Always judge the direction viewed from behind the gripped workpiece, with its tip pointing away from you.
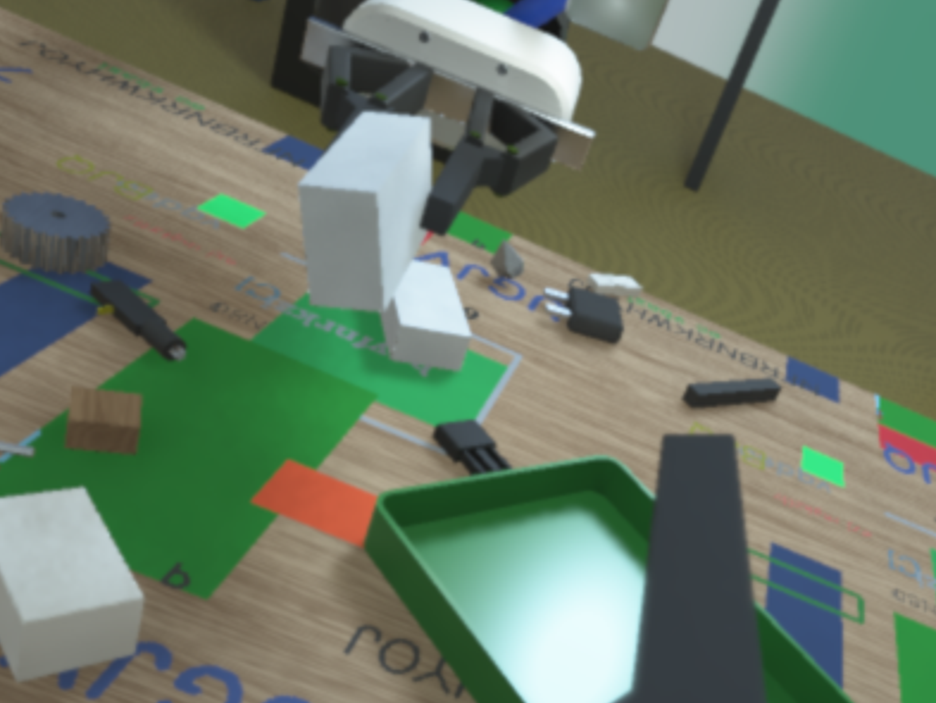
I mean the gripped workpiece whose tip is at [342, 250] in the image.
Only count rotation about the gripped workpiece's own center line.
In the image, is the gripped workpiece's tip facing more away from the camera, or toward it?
Toward

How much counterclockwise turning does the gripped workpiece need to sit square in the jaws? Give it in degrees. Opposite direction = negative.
17
